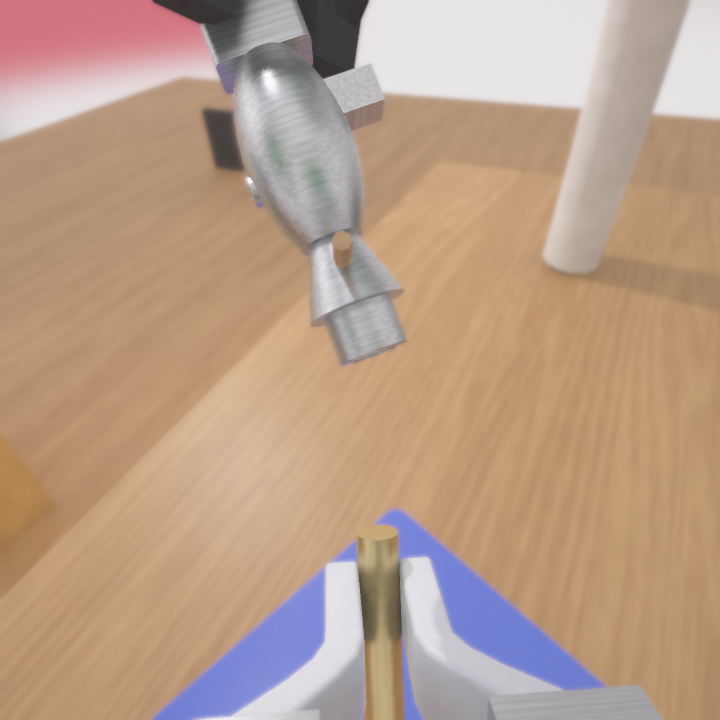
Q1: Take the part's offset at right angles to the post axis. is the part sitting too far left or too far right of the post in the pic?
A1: too far right
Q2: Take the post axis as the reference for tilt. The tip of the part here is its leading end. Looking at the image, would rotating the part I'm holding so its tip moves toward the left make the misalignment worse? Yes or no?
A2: No
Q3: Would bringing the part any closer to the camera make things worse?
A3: Yes
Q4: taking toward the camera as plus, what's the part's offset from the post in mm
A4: +1.5 mm
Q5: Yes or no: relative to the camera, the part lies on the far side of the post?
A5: No
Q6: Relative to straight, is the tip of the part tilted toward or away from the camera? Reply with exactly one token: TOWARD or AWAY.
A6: TOWARD
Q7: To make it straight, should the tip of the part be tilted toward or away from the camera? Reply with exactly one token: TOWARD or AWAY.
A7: AWAY
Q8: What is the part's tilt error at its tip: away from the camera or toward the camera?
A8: The tip is off by 5° toward the camera.
